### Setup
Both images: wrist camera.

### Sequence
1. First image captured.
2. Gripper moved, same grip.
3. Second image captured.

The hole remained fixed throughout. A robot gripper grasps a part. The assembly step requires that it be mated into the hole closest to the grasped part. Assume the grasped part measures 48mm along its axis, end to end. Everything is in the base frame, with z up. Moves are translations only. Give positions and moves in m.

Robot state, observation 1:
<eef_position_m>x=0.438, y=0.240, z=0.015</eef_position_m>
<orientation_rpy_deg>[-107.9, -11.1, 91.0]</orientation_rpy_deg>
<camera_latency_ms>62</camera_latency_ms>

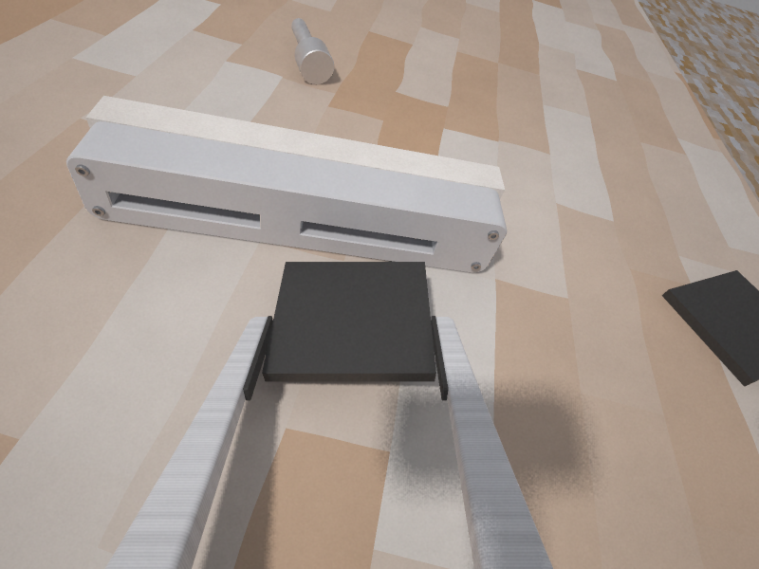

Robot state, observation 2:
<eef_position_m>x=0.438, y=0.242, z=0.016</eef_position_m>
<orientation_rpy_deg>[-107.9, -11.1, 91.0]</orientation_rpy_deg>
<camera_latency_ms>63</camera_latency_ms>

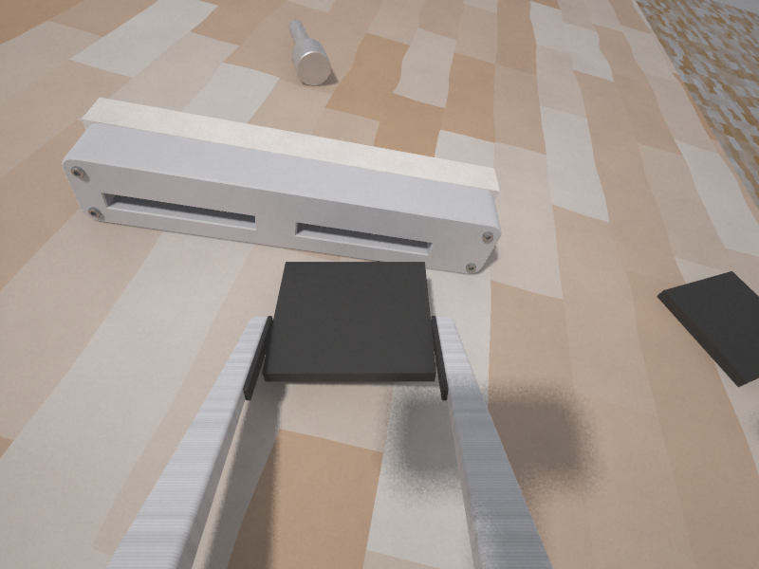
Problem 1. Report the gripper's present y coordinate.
0.242
